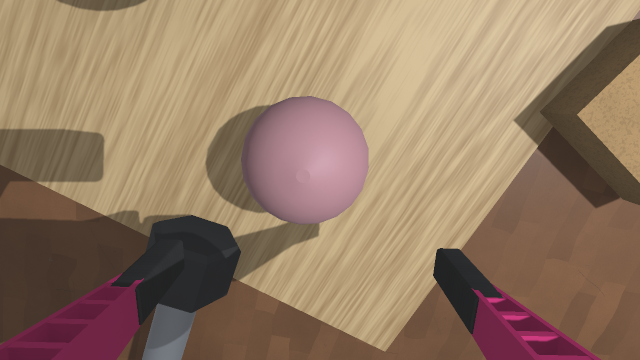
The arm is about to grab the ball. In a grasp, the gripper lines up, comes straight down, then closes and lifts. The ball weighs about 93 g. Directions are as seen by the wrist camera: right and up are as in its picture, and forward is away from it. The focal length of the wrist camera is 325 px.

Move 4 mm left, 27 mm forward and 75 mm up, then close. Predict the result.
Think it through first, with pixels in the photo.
Open fingertips: (199, 86) and (407, 94)
Their height above the table: 41 mm
Way in: clear.
The fingers overlap it by 5 mm from their tips.
They only catch its edge, so the first finger pushes it aside.
Answer: A finger catches its edge, and pushes it aside.
